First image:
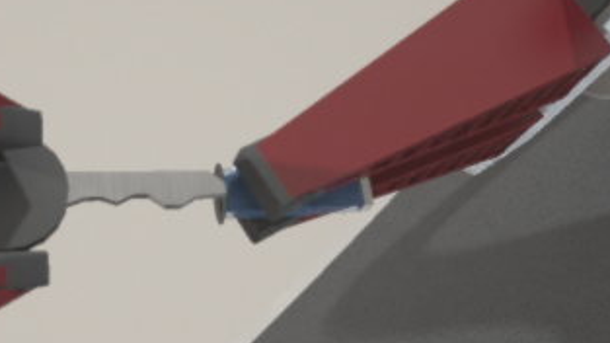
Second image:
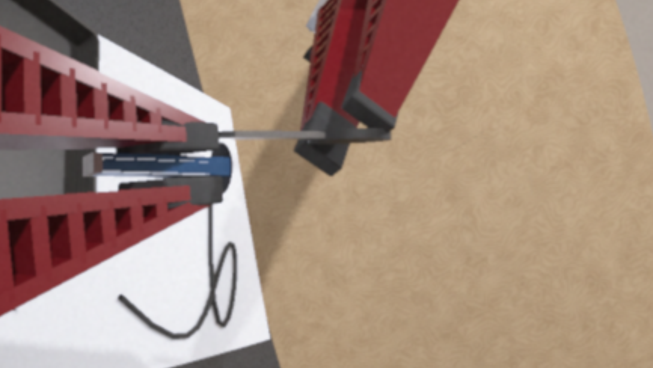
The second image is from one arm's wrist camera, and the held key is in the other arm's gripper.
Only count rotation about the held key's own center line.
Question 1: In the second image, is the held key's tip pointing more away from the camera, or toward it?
Toward

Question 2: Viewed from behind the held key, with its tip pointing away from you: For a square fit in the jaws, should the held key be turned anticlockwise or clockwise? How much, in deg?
Clockwise, 24.5°
